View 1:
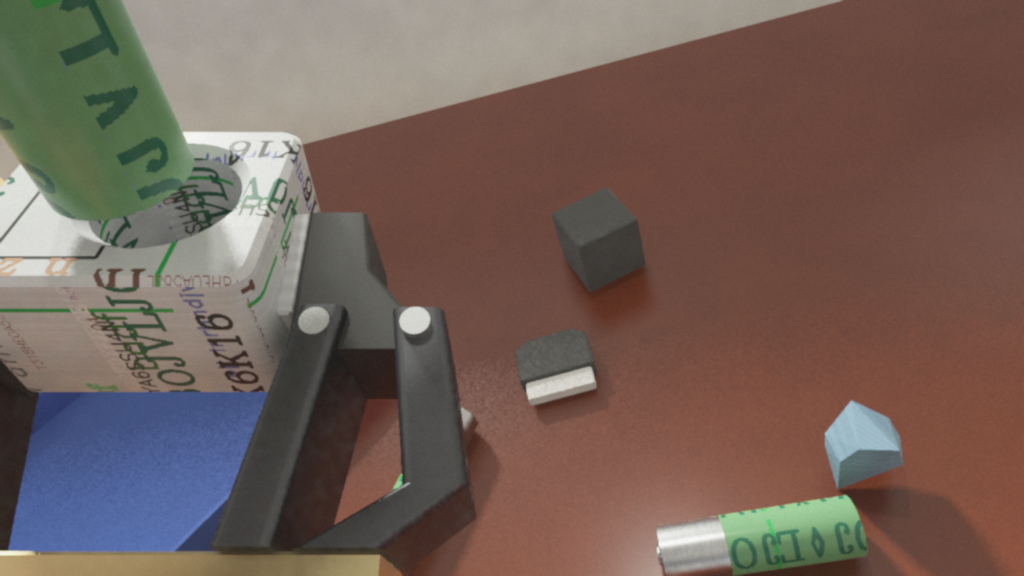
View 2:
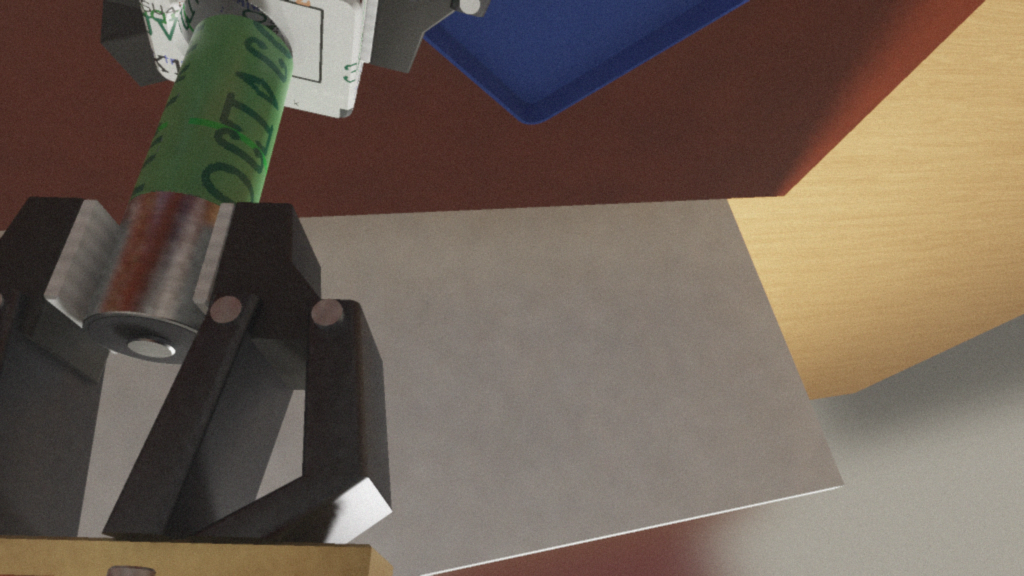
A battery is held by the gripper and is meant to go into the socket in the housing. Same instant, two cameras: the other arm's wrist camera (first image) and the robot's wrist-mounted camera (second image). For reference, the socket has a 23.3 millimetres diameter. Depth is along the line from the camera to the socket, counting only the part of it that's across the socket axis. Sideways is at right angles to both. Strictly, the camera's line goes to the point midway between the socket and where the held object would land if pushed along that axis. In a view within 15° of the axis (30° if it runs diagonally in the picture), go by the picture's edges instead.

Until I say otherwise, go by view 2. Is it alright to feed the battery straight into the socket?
Not yet. Move the battery 0.0032 m left and 0.0029 m away from the camera. Then slide it straight in.
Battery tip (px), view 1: (123, 177)
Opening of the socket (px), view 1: (163, 191)
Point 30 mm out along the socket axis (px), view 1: (72, 1)
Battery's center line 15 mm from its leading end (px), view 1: (73, 88)
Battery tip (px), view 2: (244, 53)
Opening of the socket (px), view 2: (231, 42)
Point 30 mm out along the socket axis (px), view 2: (193, 145)
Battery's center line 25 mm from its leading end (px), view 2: (217, 139)
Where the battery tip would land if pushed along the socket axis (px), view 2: (249, 41)
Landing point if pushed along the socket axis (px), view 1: (134, 198)
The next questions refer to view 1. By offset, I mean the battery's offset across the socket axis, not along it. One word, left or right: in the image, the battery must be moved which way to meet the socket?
right
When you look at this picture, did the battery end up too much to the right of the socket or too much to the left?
left
